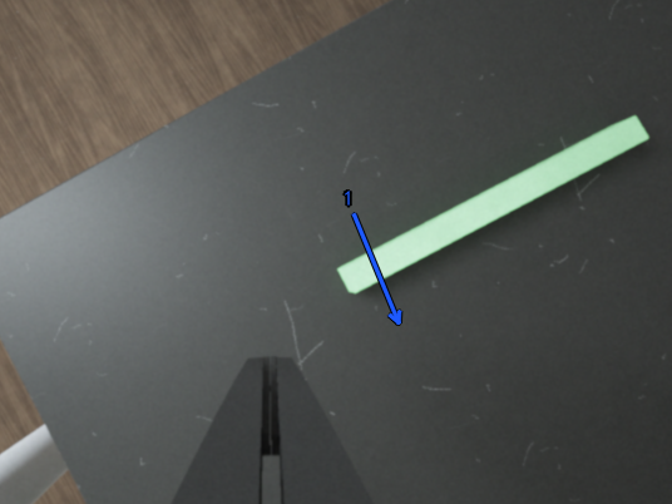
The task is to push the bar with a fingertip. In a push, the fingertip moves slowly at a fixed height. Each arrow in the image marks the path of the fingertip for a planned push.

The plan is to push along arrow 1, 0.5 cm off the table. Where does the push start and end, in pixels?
From [354, 214] to [398, 322]

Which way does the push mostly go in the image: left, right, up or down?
down

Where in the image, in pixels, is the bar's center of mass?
[490, 204]

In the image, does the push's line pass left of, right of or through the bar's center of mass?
Left of it

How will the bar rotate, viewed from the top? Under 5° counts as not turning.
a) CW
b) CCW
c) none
b
